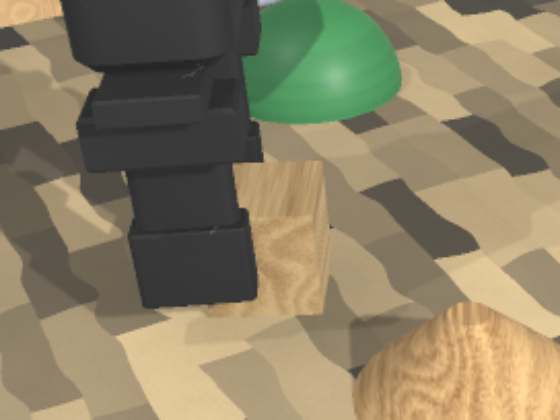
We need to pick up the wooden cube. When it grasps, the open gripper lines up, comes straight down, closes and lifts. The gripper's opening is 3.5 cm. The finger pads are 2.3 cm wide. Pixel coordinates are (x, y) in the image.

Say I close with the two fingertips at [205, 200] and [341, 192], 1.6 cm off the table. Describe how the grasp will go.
It's held firmly, and lifts cleanly.
